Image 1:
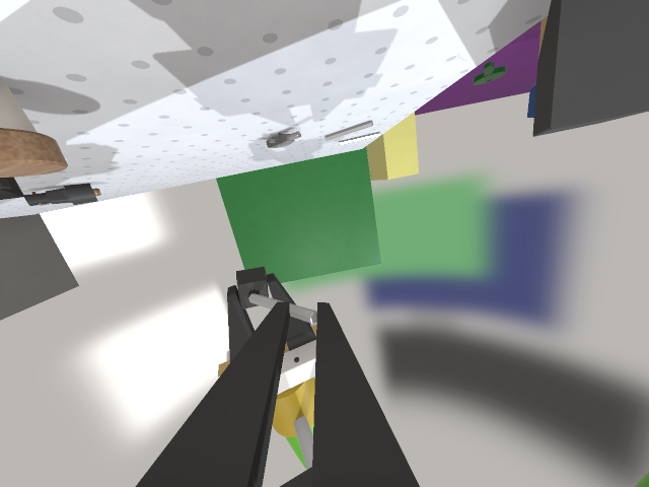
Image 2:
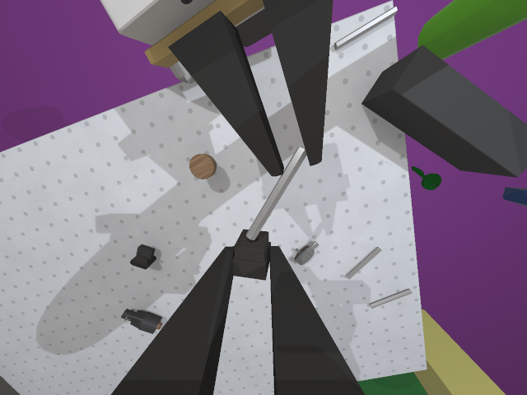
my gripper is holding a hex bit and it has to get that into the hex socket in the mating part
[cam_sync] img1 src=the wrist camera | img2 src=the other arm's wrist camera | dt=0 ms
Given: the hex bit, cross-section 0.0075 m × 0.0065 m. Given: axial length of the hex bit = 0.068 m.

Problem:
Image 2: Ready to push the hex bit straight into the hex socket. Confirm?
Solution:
No. Tilt the hex bit's tail end 29.8° to the left and 5.0° toward the viewer, pivoting on its tip. Roll it 9.6° clockwise, as seen from its tail end. Move the hex bit 2 mm to the right and 1 mm away from the viewer. Then slide it straight in.
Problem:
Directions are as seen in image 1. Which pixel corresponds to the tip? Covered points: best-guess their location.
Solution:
(252, 298)
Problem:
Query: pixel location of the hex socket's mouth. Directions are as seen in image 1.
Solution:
(254, 294)
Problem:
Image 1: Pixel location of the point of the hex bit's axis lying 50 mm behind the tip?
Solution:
(294, 311)
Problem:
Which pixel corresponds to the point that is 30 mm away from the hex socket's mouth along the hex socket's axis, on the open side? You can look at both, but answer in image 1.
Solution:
(257, 316)
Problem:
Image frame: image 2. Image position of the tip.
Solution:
(250, 237)
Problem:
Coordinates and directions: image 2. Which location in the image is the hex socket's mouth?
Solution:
(252, 238)
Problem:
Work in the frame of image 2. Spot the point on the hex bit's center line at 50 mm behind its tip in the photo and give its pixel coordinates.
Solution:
(288, 174)
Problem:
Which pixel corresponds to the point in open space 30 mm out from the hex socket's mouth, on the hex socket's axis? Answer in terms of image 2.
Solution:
(252, 198)
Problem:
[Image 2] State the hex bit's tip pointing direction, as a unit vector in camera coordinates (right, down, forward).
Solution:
[-0.50, 0.84, 0.20]
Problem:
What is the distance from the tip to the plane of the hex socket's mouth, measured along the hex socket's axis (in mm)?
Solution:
2 mm
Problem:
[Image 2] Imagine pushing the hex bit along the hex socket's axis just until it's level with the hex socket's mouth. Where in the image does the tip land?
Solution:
(250, 239)
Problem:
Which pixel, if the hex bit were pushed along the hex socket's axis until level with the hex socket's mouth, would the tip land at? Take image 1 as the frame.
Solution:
(252, 296)
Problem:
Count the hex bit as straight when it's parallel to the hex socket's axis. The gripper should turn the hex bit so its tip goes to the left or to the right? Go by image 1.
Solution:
So the tip goes to the right.
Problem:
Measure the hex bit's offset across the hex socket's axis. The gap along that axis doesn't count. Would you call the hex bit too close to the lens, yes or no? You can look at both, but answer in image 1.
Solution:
No
